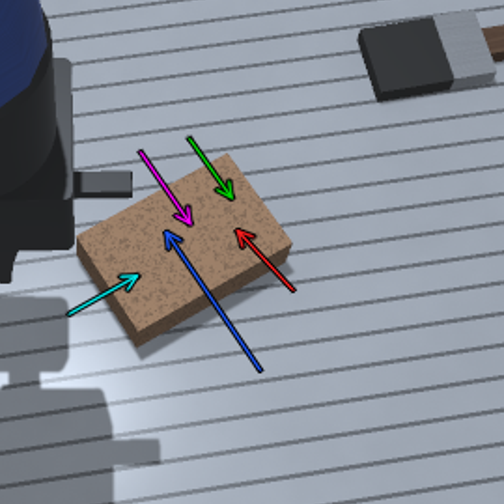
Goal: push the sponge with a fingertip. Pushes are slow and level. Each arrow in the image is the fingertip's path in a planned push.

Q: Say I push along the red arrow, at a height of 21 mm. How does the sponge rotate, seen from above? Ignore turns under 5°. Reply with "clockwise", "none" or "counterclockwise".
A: counterclockwise
